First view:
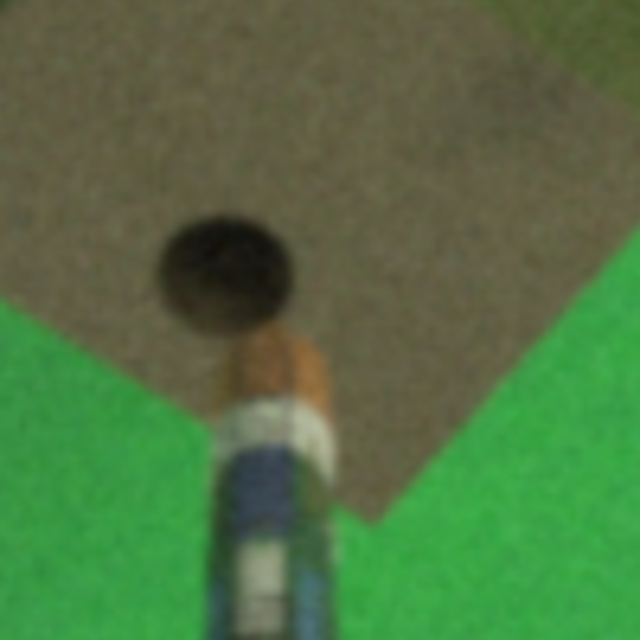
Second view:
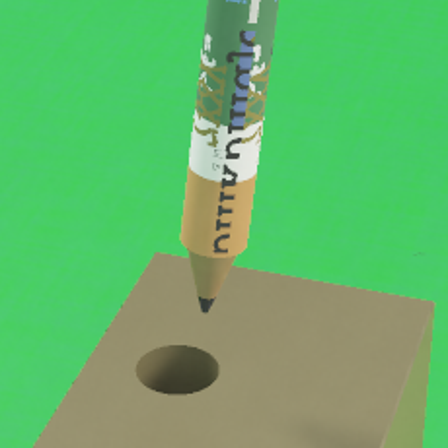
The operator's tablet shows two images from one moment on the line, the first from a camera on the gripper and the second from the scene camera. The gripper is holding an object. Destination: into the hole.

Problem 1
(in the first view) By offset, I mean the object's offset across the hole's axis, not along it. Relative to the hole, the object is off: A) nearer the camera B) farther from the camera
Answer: A
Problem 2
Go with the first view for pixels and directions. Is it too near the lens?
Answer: Yes
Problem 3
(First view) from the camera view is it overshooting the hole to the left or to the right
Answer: to the right
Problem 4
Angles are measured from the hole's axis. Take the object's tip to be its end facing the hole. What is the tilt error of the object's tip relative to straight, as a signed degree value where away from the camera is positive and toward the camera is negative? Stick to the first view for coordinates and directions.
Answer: +5°
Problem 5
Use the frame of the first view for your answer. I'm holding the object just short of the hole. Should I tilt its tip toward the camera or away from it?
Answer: Toward the camera.
